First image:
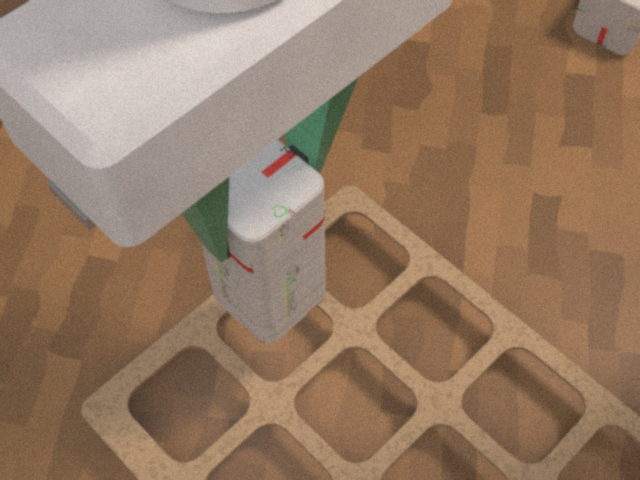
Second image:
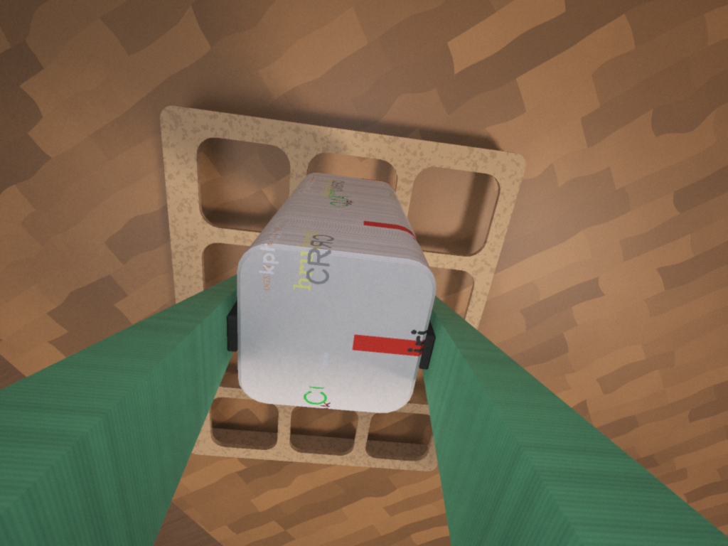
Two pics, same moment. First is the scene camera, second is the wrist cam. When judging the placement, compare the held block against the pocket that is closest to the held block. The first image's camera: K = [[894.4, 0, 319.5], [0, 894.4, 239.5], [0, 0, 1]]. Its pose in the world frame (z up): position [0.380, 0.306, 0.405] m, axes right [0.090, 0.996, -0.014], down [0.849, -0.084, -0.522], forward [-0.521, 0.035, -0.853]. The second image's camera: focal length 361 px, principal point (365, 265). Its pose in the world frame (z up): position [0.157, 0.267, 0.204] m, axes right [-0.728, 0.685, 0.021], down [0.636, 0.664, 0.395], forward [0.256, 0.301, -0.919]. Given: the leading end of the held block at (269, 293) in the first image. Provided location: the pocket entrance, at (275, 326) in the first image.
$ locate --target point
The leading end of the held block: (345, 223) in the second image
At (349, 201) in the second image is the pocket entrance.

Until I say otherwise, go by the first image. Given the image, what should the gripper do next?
It's lined up and straight, so guide it straight in.
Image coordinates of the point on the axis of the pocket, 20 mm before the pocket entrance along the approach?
(272, 307)
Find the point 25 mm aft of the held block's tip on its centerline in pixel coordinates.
(266, 264)
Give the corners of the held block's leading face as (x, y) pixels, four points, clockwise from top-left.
(210, 293), (272, 242), (329, 293), (267, 347)
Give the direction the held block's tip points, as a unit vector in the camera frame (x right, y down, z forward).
[0.01, 0.52, 0.85]
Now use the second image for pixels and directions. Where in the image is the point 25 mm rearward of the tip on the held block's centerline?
(342, 242)
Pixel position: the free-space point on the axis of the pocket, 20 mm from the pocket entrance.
(348, 211)
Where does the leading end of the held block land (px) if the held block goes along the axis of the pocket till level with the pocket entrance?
(347, 202)
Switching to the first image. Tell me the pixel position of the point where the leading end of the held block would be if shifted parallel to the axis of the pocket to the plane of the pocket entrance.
(274, 329)
